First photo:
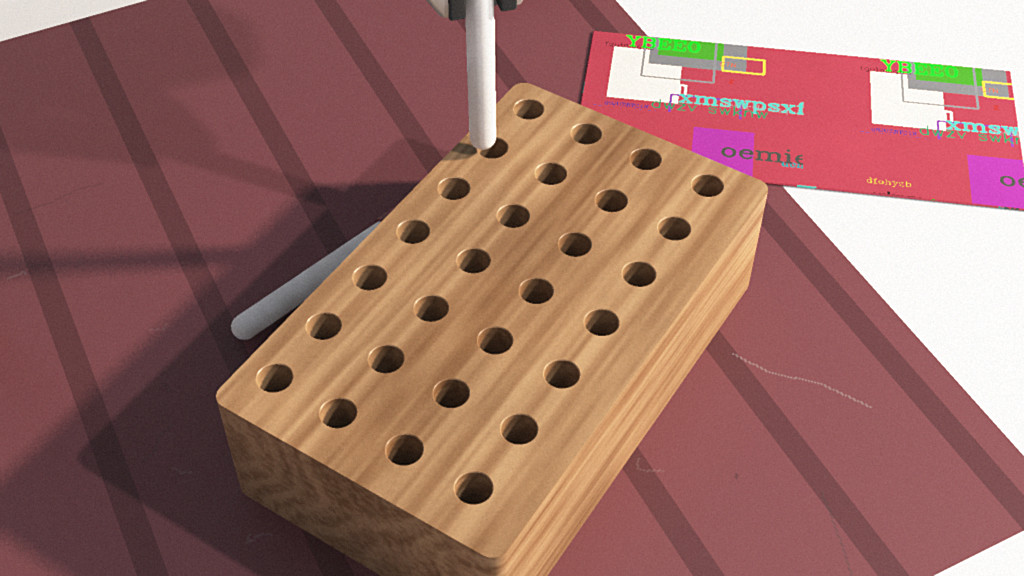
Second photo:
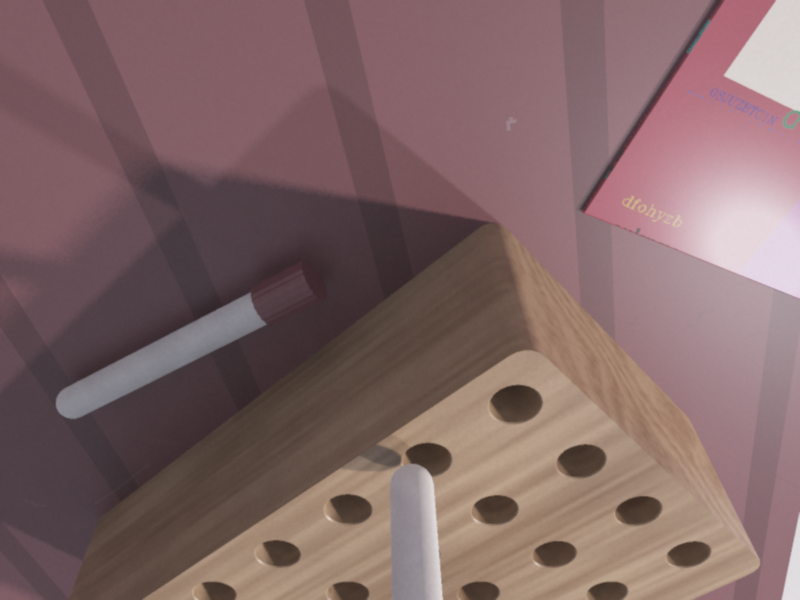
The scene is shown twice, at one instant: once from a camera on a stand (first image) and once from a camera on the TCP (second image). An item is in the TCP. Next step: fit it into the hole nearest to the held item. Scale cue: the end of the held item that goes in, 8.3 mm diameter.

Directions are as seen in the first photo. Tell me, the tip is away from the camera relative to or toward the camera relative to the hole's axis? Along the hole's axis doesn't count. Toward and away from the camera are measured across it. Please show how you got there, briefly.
The first photo: tip at [482, 146], hole at [492, 147]
The second photo: tip at [410, 469], hole at [426, 460]
Let g be the gap along the axis, d the offset away from the first photo's camera, and s the offset to the right in the first photo
s ≈ -3.0 mm
In the first photo it looks 0.5 mm out along the axis: 0.73 g + 0.68 d = 0.5
In the second photo it looks 1.5 mm out along the axis: 0.75 g - 0.63 d + 0.2 s = 1.5
Solving: g = 1.8 mm, d = -1.2 mm
Answer: Toward
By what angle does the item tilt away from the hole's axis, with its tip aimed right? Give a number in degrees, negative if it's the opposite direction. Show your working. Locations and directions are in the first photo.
Tip at [482, 146]
50 mm back along its center line: [479, 18]
If it were straight, that would be at [480, 18]
The difference has a component of 0.7 px left
At about 3.47 px/mm, that's 0.7 / 3.47 = 0.2 mm
Its back end leans asin(0.2 / 50) = 0° that way
Answer: 0
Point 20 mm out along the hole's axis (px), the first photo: [491, 99]
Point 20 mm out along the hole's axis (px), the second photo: [433, 549]
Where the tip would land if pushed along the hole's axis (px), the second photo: [410, 462]
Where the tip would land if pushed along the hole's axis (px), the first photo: [482, 150]
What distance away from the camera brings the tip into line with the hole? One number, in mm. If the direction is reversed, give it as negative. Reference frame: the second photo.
-0.2
